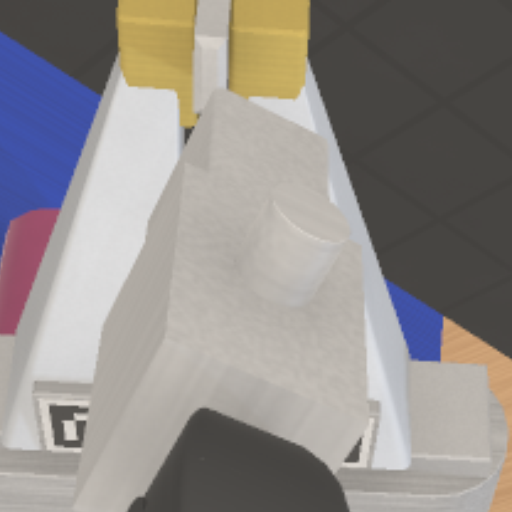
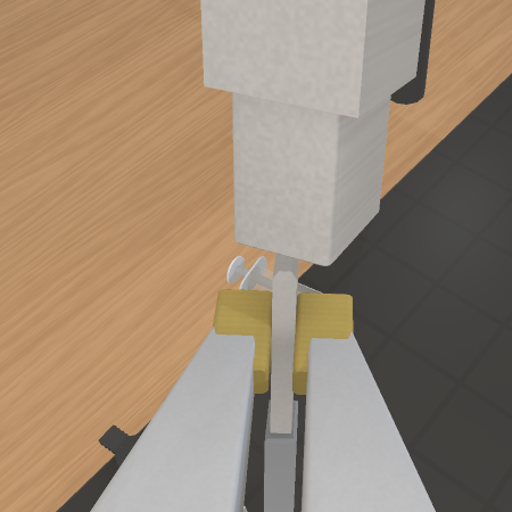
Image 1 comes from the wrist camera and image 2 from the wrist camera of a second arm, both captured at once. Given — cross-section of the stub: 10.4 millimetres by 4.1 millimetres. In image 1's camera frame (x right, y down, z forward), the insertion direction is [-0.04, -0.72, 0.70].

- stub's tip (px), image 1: (209, 80)
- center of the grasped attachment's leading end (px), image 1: (236, 183)
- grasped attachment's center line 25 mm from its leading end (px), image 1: (228, 296)
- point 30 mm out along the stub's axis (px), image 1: (196, 204)
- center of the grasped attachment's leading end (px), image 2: (311, 225)
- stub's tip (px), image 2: (286, 259)
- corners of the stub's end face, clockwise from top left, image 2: (281, 247), (293, 248), (291, 271), (279, 270)
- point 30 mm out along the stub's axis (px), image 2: (291, 89)
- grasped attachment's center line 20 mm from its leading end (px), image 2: (317, 101)
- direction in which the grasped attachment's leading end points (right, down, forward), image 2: [-0.09, 0.85, 0.51]
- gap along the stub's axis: 10.9 mm
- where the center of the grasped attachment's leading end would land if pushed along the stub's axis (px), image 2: (308, 284)
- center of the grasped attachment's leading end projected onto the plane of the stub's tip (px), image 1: (239, 140)
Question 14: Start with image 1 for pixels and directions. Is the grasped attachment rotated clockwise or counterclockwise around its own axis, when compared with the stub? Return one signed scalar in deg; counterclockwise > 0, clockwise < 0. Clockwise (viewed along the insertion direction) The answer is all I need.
-24
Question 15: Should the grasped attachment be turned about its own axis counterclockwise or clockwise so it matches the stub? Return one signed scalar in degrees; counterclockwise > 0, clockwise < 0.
24
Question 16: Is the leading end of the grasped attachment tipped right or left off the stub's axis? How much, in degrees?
0 deg
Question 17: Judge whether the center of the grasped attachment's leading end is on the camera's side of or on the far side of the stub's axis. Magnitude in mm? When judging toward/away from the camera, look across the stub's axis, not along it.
7.8 mm to the far side
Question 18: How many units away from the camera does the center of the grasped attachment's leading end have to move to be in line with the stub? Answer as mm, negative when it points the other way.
-7.8
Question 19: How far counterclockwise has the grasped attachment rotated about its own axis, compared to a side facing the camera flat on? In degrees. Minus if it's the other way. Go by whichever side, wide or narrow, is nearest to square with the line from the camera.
-22
